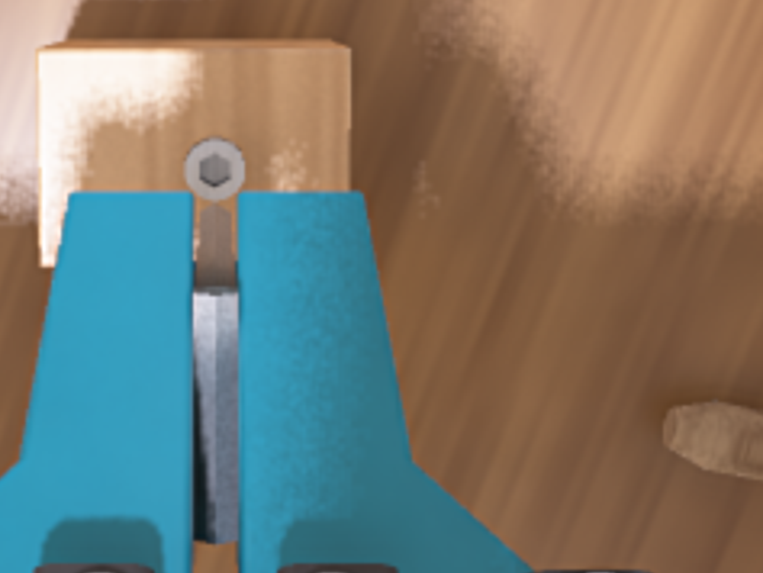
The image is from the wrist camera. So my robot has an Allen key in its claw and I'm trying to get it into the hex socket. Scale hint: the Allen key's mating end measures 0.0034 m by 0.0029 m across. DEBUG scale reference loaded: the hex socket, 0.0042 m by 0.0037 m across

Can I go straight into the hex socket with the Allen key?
Yes. It's lined up and straight, so guide it straight in.
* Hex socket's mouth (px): [214, 170]
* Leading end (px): [215, 220]
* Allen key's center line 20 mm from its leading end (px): [215, 257]
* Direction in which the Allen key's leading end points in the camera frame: [0.00, -0.16, 0.99]
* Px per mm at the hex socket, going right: 8.5
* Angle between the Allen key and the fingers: 47 degrees
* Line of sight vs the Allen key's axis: 8 degrees
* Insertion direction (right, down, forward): [0.00, -0.16, 0.99]

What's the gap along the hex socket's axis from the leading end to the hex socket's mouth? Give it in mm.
Unclear from nearly end-on: probably 37 to 56 mm. A side view would help.
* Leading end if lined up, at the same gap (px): [214, 218]
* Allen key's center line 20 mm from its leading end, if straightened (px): [215, 256]
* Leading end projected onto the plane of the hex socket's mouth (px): [215, 172]
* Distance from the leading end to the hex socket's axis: 0.2 mm
